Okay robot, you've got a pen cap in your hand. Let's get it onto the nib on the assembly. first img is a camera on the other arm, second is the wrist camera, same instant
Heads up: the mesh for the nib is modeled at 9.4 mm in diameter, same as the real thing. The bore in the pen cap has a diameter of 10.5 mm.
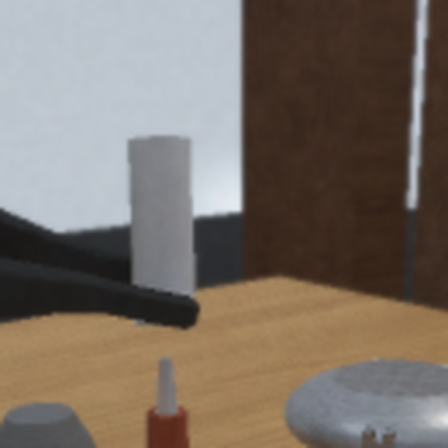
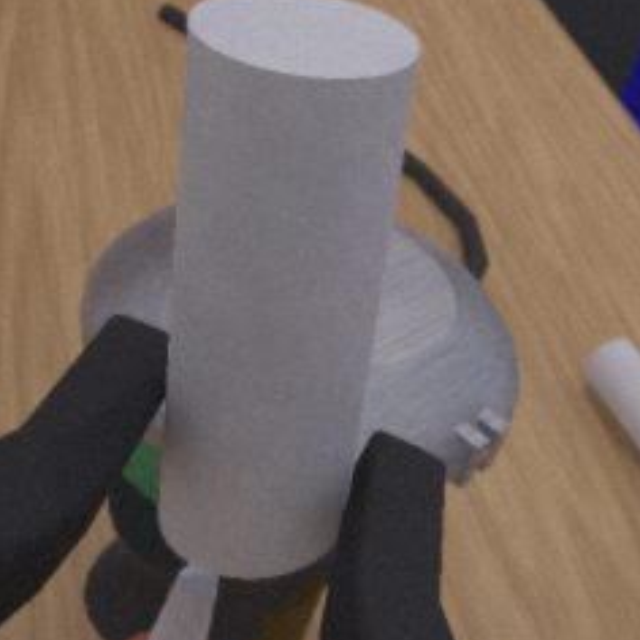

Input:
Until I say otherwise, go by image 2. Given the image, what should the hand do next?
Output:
Tilt the pen cap's top 10° right, pivoting on its leading end. Shift the pen cap 2 mm left. Then guide it straight on.
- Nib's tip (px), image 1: (165, 360)
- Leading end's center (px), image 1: (165, 324)
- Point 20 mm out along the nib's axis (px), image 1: (162, 262)
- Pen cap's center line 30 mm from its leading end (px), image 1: (160, 169)
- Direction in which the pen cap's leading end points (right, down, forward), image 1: [0.03, 0.98, 0.17]
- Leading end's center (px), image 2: (254, 513)
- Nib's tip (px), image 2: (198, 579)
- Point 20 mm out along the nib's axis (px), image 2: (268, 372)
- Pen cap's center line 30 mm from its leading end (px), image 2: (297, 123)
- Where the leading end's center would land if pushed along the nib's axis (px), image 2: (227, 589)
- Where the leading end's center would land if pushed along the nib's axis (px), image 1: (166, 362)

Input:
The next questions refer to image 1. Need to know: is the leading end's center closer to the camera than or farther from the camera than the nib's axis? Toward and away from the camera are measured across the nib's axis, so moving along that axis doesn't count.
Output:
Closer

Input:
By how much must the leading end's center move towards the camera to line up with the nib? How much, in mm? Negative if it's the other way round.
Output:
-2
